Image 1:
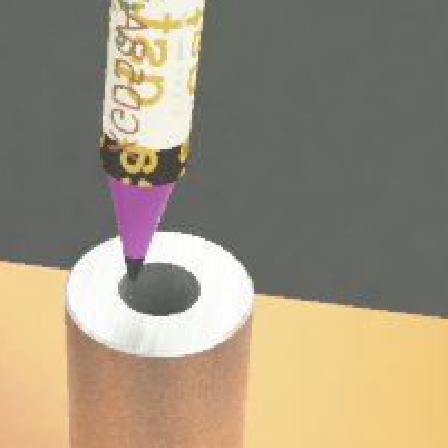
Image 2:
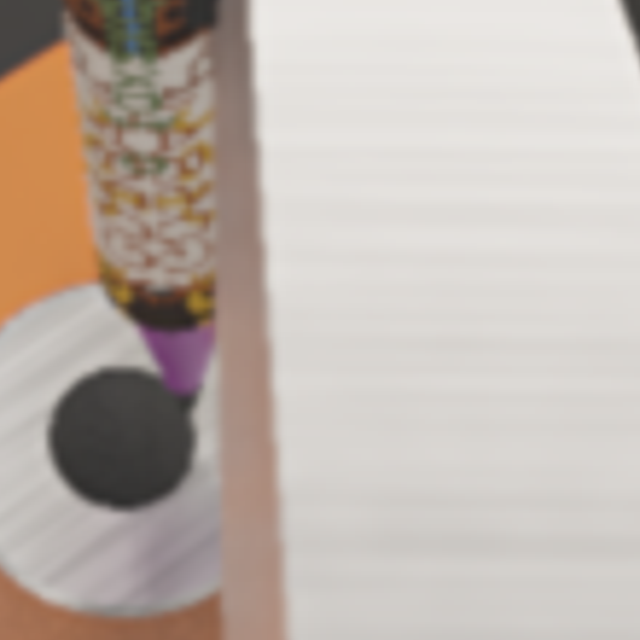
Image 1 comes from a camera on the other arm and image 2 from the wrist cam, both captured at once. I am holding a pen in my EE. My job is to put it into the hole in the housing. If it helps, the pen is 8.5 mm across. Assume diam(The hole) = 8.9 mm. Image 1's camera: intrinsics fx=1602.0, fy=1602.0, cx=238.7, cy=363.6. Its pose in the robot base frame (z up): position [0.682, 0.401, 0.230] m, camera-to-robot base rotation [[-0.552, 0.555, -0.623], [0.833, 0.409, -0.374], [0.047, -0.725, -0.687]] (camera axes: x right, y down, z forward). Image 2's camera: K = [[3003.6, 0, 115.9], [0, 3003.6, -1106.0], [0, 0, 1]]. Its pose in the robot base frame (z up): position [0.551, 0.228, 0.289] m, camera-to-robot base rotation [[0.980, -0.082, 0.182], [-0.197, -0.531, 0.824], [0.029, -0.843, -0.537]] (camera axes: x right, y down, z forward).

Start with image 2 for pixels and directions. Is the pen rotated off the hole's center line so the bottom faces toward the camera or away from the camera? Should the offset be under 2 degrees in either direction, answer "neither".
neither

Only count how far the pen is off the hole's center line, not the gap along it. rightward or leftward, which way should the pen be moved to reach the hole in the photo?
leftward

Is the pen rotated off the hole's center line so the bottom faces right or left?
right
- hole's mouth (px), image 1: (159, 288)
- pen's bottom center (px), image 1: (132, 279)
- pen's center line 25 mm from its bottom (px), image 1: (151, 67)
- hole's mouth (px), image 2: (122, 436)
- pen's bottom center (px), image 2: (188, 407)
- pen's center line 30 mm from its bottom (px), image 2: (155, 86)
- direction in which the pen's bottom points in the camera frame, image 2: [0.07, 0.84, 0.54]
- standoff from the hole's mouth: 3.4 mm
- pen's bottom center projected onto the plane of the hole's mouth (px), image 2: (186, 440)
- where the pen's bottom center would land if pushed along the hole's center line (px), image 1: (132, 303)
